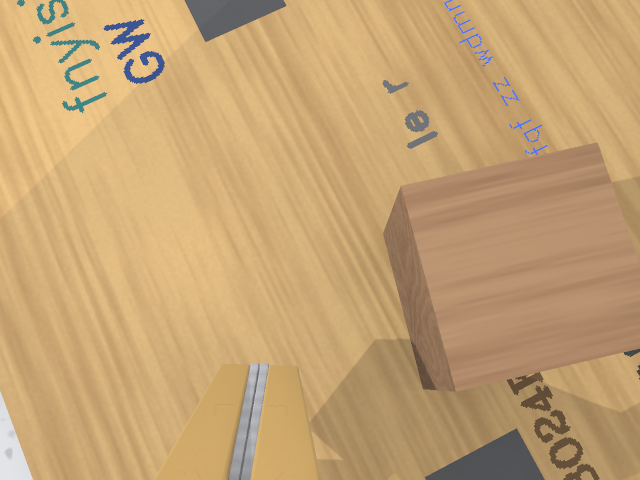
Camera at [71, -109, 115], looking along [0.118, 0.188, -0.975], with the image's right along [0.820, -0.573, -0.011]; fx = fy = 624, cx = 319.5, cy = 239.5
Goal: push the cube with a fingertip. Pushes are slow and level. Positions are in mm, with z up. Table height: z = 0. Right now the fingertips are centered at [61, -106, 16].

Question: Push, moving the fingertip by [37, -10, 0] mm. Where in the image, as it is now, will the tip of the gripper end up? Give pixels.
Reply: [488, 318]

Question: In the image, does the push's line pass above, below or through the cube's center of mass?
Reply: Below it

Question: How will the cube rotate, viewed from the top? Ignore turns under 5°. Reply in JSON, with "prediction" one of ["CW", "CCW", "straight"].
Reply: {"prediction": "CCW"}
